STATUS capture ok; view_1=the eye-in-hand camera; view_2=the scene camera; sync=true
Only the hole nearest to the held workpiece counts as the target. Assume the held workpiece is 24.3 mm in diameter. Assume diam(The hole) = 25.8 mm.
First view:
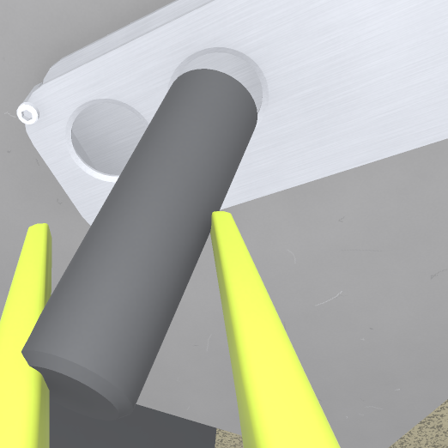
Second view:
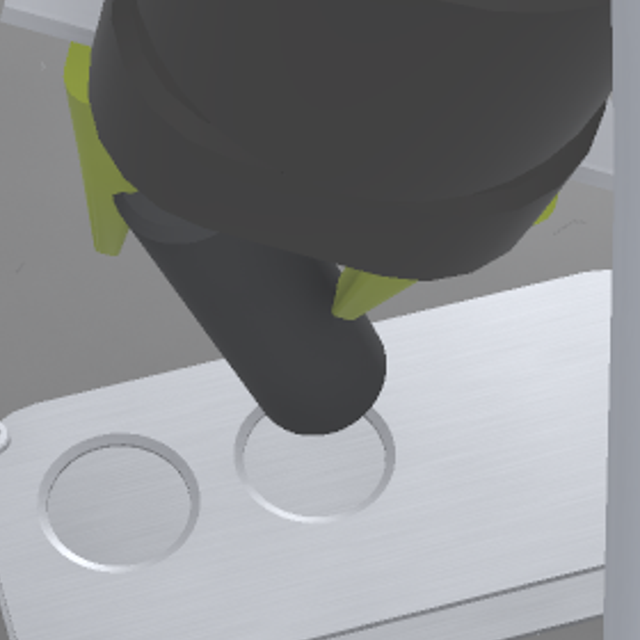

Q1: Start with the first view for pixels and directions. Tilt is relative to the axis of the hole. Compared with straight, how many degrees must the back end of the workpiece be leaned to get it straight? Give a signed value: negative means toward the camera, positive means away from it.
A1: -15°
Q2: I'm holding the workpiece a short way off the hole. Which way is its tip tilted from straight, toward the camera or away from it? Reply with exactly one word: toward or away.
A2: toward
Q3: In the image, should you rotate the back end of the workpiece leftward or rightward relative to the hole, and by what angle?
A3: Rightward, 12°
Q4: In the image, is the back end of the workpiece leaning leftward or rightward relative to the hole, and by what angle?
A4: Leftward, 12°
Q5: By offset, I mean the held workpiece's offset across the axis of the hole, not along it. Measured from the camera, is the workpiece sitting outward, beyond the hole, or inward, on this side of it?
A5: Inward
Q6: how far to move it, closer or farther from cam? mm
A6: farther, 6 mm
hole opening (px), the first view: [217, 99]
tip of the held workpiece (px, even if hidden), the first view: [214, 105]
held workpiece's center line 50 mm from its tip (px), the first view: [140, 251]
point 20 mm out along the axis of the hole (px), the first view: [211, 132]
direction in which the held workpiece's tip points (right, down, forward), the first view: [0.38, -0.80, 0.47]
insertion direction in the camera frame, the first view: [0.17, -0.69, 0.71]
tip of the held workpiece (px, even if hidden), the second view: [322, 375]
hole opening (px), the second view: [314, 453]
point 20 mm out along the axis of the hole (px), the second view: [316, 391]
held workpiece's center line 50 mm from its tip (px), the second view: [246, 260]
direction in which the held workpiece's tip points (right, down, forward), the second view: [0.28, 0.33, 0.90]
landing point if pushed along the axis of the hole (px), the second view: [320, 426]
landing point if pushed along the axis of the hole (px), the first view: [218, 79]
